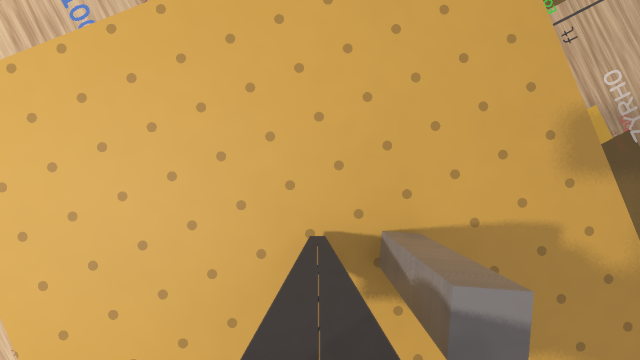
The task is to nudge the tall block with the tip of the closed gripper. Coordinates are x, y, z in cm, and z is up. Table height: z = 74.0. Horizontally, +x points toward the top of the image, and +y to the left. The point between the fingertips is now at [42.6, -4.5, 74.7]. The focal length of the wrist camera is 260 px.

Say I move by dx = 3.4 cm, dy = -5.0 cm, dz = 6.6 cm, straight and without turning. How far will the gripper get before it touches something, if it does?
About 4.5 cm

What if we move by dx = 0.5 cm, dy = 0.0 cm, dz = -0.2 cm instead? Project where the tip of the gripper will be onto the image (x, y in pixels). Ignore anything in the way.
[317, 238]

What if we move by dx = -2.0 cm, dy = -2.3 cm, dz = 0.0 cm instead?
[354, 277]

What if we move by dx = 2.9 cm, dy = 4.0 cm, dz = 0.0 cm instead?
[253, 200]
